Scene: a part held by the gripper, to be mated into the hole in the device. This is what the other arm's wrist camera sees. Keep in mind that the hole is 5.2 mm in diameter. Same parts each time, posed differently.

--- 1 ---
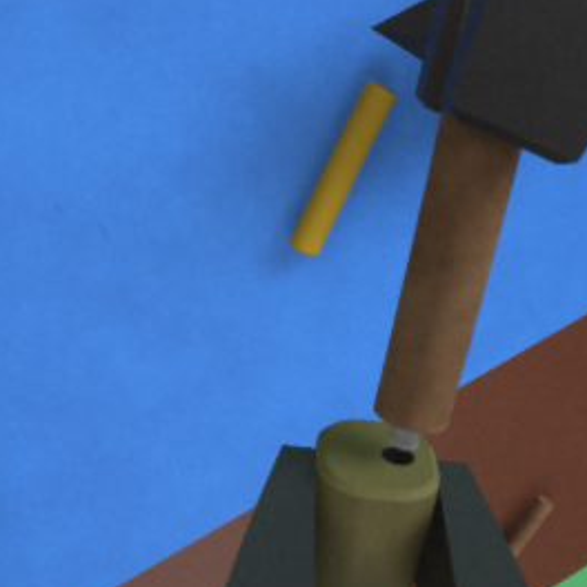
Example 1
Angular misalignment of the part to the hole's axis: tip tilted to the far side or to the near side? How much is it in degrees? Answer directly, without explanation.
near side, 5 degrees

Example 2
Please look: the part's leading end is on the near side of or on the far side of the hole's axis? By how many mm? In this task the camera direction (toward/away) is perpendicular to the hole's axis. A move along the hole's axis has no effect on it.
near side, 1.4 mm

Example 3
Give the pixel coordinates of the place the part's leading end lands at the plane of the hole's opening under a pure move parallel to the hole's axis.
[399, 461]

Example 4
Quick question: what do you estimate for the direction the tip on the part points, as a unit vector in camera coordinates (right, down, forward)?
[-0.17, 0.84, 0.52]

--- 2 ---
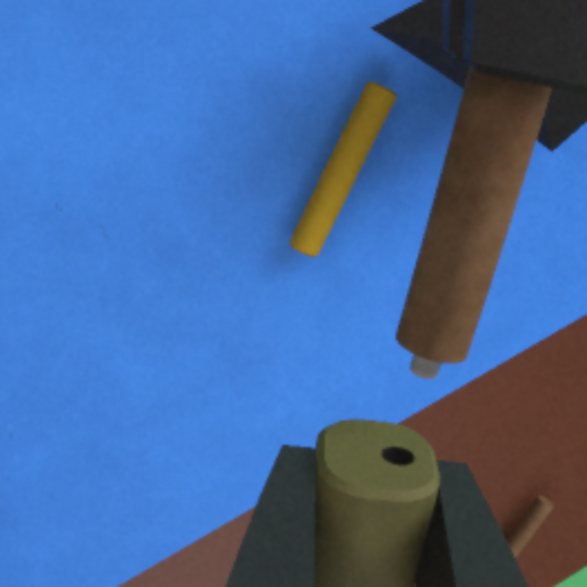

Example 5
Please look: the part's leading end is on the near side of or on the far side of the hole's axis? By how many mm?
far side, 6.8 mm

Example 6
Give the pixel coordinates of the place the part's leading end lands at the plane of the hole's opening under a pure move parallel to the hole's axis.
[410, 435]

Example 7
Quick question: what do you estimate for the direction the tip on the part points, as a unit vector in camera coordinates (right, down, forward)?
[-0.19, 0.79, 0.58]
